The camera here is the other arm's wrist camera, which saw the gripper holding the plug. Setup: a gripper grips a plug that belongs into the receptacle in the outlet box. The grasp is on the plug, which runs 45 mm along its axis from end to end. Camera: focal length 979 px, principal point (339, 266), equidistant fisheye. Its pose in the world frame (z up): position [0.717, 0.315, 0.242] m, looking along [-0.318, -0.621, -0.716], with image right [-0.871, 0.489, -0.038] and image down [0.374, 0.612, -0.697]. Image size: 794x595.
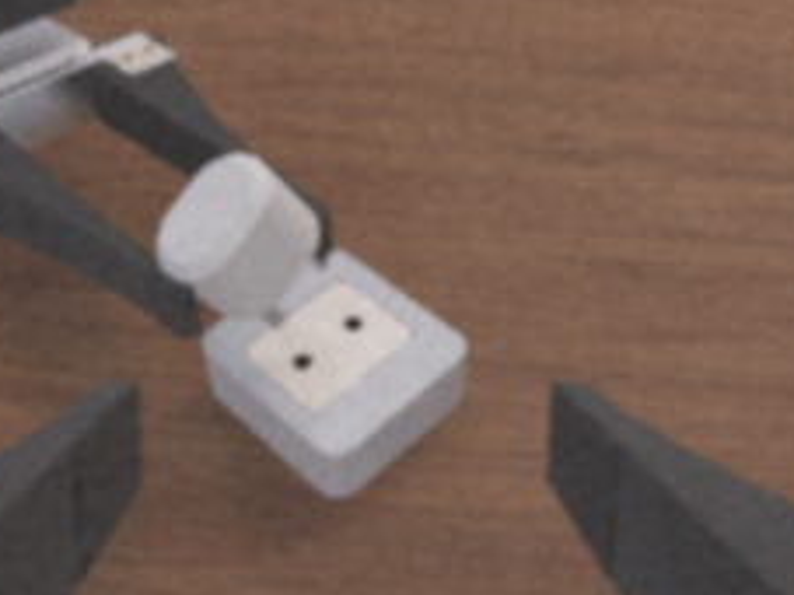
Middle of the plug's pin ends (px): (300, 293)
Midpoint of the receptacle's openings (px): (328, 342)
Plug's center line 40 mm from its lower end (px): (216, 219)
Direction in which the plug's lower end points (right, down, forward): [0.46, 0.45, 0.77]
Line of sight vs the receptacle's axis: 40°
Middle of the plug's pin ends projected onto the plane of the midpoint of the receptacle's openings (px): (305, 336)
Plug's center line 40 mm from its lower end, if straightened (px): (289, 176)
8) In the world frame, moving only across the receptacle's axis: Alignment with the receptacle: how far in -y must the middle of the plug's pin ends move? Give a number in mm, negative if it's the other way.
-5.3
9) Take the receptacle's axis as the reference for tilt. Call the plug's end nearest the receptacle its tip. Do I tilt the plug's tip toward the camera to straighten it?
Yes.
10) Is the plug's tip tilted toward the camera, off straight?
No.
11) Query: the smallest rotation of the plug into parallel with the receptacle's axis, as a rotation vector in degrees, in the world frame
[-1, -29, 0]
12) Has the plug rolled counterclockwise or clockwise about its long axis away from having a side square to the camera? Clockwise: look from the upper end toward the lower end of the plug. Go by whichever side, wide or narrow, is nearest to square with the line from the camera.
Counterclockwise
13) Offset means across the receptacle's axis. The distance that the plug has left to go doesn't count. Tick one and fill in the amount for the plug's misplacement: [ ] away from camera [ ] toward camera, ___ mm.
Away from camera, 3.0 mm
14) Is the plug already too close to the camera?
No
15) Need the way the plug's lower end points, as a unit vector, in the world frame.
[-0.48, 0.02, -0.88]
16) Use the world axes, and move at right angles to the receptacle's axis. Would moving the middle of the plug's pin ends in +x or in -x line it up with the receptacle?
-x
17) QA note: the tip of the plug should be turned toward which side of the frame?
Left
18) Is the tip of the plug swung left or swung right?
It's swung right.
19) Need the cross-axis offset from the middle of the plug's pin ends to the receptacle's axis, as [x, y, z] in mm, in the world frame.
[-4.4, 5.3, 0.0]
